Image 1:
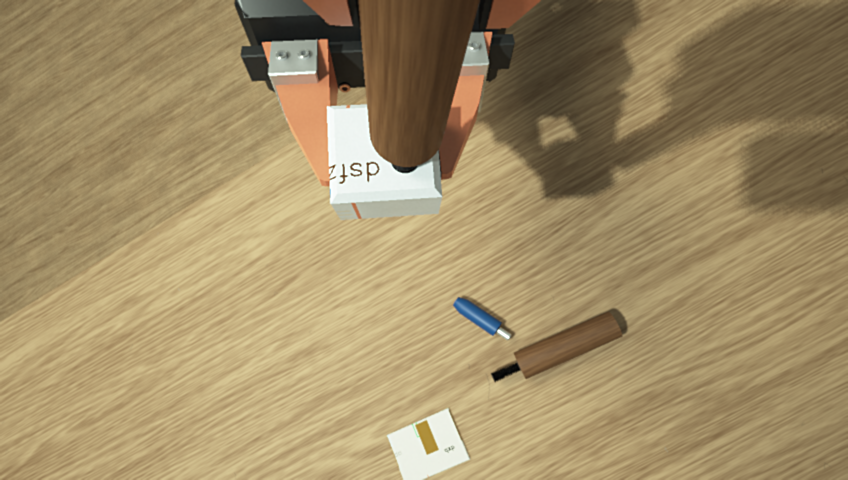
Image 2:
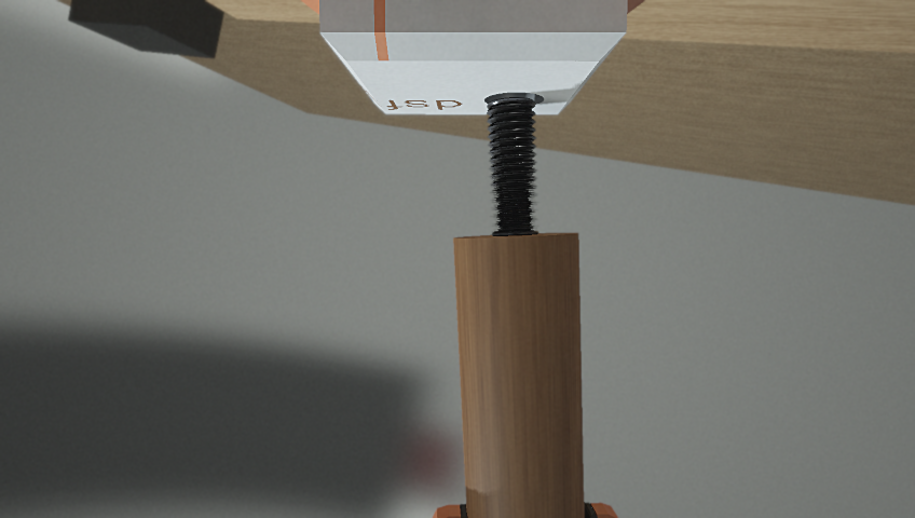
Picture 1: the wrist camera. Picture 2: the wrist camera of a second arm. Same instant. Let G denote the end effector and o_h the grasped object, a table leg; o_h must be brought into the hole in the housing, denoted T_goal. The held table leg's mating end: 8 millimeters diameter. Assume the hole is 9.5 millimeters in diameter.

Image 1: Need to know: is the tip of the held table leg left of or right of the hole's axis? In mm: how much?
Left, 0.5 mm
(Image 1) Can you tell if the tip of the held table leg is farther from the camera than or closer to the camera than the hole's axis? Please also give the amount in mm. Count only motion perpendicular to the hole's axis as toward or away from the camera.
Closer, 0.4 mm
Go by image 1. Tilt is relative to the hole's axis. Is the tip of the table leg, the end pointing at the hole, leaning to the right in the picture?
No
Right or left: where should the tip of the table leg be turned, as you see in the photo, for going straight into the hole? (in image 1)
right
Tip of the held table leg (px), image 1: [403, 160]
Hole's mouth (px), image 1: [405, 159]
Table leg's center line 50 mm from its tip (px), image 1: [411, 73]
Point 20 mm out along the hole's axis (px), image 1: [404, 132]
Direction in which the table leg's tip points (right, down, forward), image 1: [-0.08, 0.19, 0.98]
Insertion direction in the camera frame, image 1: [-0.03, 0.20, 0.98]
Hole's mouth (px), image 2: [514, 100]
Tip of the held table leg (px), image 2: [510, 102]
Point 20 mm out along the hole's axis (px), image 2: [512, 226]
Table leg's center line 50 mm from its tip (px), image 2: [521, 408]
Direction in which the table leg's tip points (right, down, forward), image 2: [-0.04, -1.00, -0.07]
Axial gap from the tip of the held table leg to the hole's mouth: 0.3 mm
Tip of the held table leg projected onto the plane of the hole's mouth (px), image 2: [510, 100]
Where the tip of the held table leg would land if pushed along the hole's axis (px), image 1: [403, 160]
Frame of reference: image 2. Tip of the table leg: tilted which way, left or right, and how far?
3° to the left
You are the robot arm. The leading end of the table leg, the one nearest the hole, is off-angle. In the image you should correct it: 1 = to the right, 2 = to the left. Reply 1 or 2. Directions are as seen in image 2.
1
